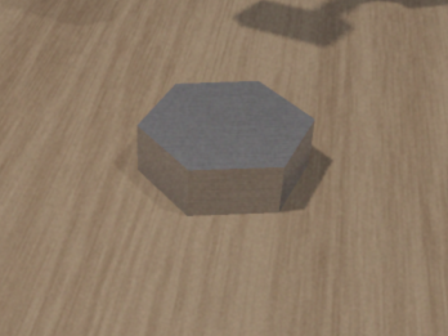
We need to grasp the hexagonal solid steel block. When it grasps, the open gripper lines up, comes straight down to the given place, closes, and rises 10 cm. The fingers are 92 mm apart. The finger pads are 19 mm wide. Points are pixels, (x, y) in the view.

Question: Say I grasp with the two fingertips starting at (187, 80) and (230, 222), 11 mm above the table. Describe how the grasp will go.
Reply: It's held firmly, and lifts cleanly.
